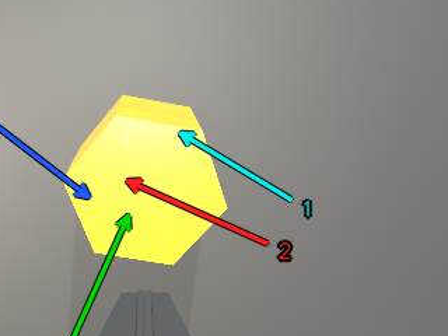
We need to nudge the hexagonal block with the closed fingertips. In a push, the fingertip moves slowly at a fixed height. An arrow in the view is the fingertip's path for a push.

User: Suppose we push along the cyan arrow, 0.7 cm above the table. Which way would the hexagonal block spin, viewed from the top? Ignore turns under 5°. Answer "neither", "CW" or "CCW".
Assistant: CCW
